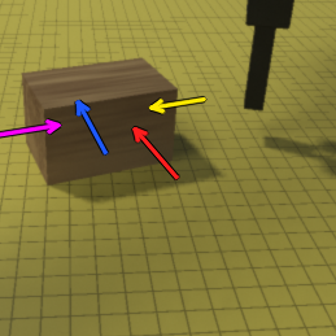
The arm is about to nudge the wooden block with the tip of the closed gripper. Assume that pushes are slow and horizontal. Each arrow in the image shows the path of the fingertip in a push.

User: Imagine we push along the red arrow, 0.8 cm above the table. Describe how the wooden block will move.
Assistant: It slides, and turns counterclockwise by about 40° (seen from above).
